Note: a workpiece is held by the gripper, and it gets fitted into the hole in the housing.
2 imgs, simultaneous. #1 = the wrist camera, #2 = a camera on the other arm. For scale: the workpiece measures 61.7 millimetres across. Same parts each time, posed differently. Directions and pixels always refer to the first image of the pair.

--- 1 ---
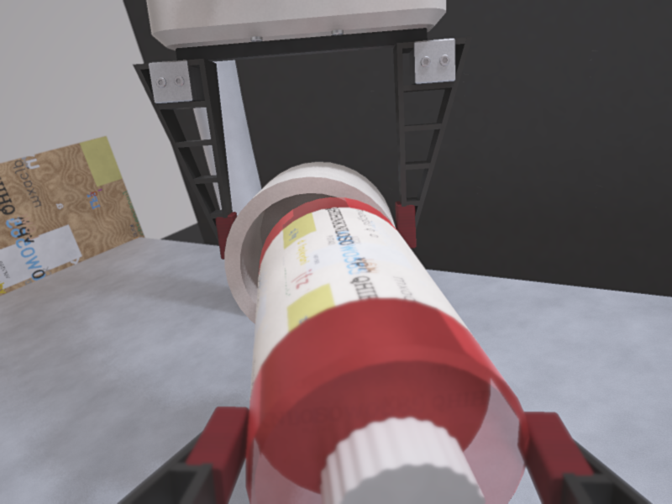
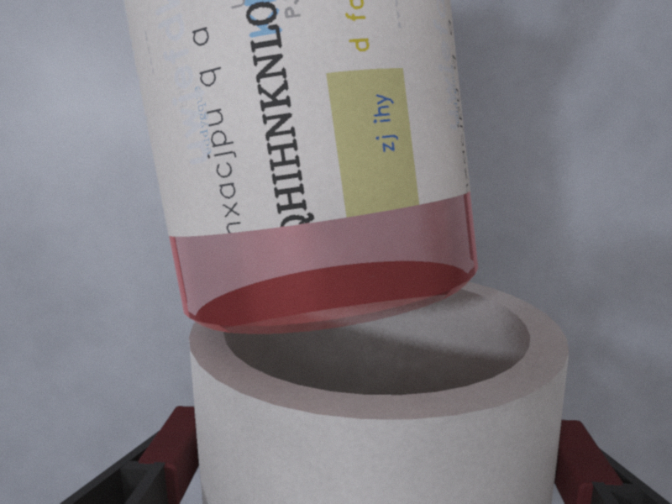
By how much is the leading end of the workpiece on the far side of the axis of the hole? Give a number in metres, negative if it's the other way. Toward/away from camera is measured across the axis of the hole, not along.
-0.004
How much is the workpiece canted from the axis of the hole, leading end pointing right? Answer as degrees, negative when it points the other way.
-9
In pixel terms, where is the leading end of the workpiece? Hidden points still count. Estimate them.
(332, 266)
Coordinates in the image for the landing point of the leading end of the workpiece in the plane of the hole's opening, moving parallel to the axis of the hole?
(333, 261)

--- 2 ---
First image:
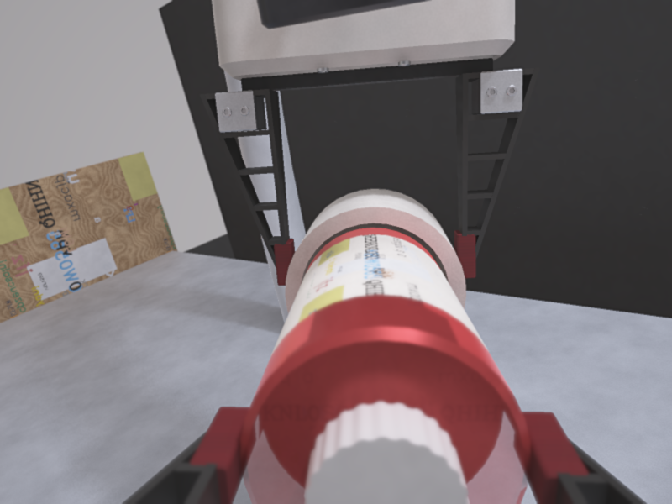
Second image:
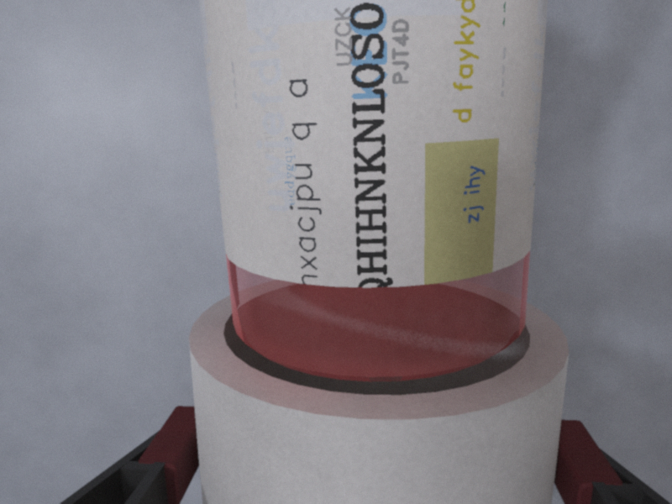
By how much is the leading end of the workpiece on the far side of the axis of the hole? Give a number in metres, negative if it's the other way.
0.000
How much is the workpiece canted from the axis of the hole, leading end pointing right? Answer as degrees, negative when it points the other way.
-2
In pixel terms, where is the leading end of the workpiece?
(372, 296)
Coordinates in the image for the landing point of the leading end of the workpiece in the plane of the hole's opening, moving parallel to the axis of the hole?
(372, 295)

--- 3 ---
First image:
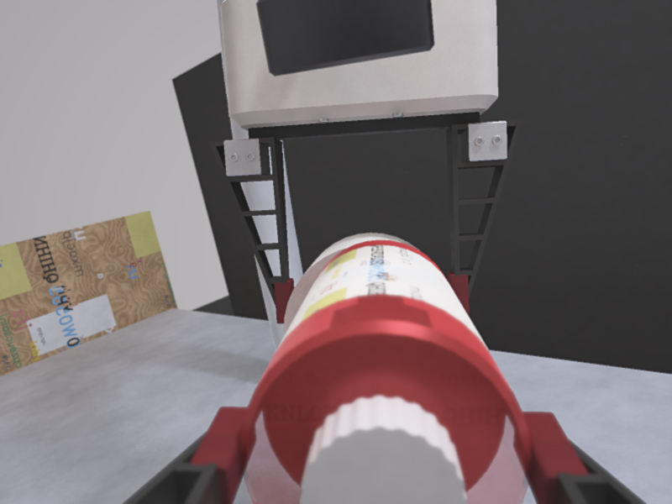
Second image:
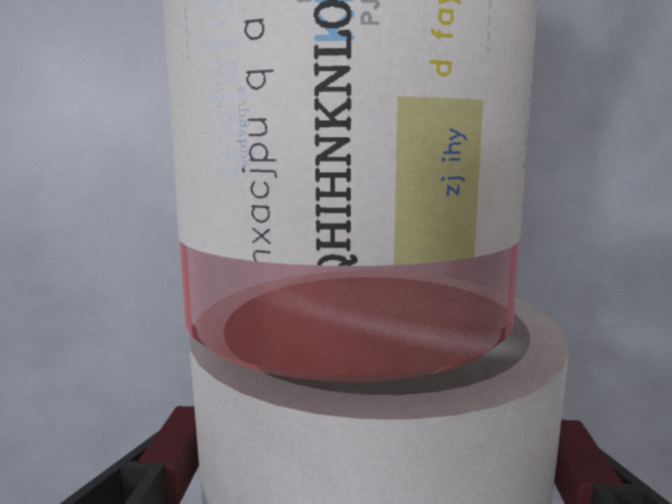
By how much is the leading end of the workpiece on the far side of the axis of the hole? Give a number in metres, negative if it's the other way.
-0.012
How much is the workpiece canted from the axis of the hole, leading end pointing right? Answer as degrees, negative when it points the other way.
0
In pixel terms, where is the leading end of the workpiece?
(380, 308)
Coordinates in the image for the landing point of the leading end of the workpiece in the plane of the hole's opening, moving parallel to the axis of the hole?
(380, 305)

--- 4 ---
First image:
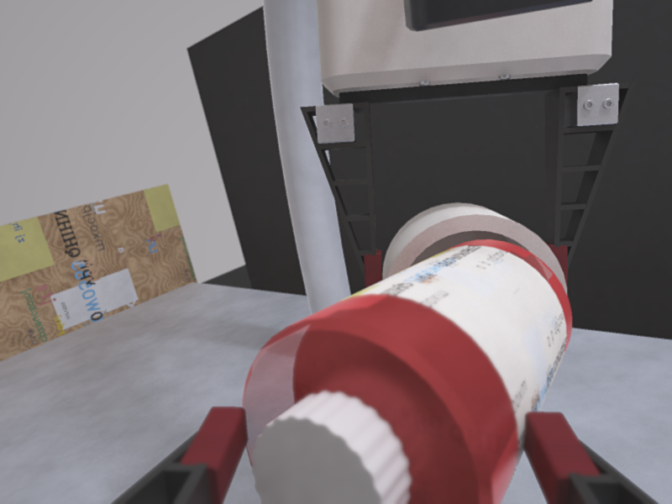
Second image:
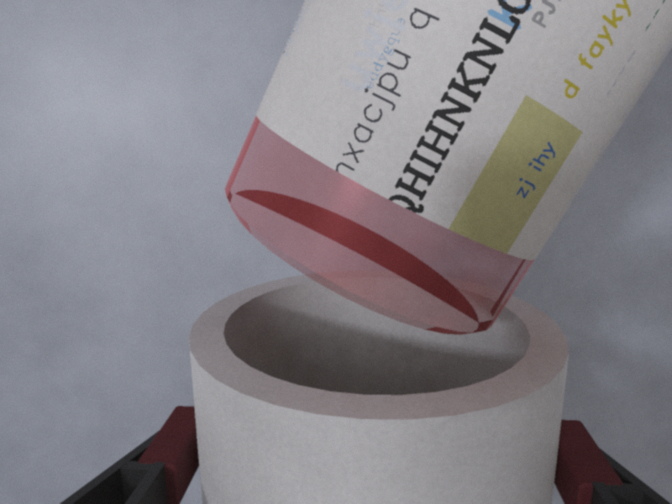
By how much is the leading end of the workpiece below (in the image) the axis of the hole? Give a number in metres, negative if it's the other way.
-0.001
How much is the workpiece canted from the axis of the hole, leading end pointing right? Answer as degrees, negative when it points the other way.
27
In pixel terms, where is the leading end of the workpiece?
(489, 313)
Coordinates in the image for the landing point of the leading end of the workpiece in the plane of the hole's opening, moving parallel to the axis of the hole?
(482, 302)

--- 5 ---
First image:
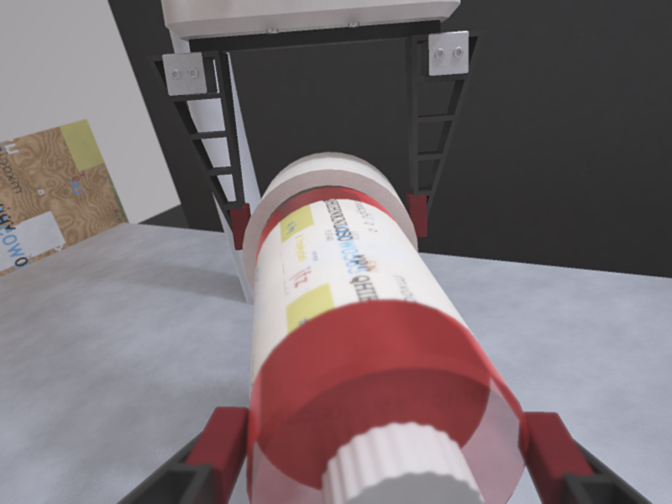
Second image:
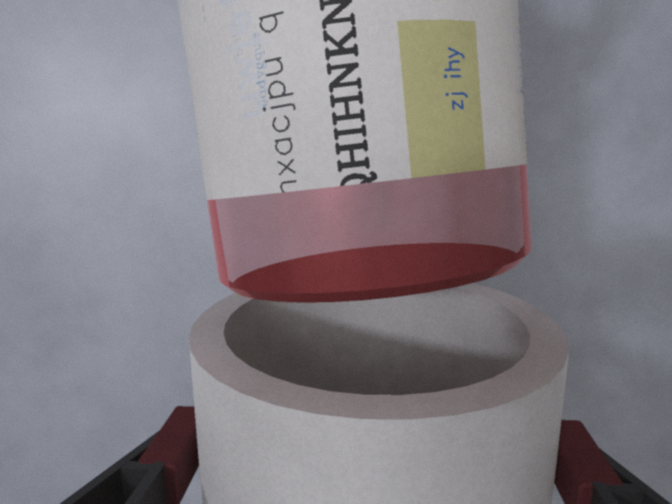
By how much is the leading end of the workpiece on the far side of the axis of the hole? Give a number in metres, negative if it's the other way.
-0.005
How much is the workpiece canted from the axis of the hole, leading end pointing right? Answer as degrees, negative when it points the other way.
-7
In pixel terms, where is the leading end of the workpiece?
(330, 256)
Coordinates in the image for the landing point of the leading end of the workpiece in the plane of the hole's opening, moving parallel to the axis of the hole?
(330, 246)

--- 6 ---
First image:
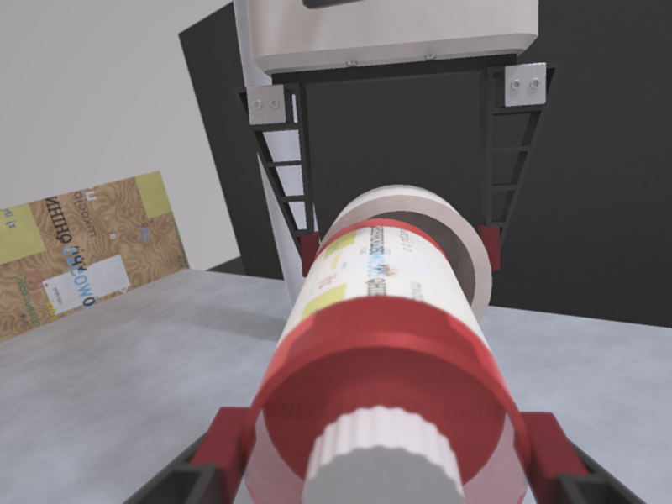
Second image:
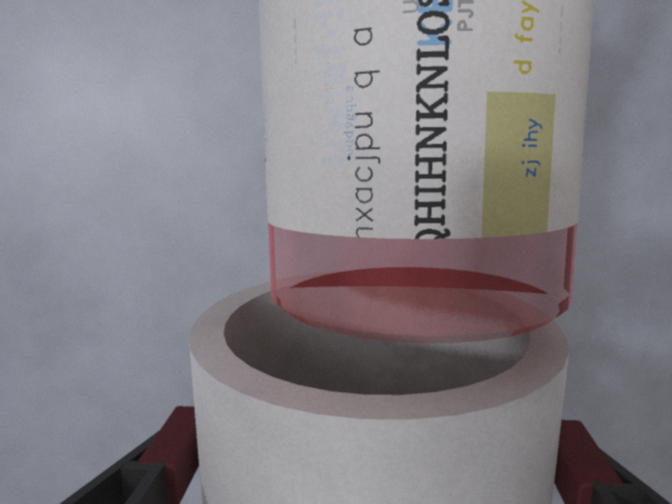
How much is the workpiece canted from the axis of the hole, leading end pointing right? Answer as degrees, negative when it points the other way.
-1
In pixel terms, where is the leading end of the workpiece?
(380, 287)
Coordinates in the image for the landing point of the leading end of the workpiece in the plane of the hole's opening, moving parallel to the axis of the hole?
(380, 283)
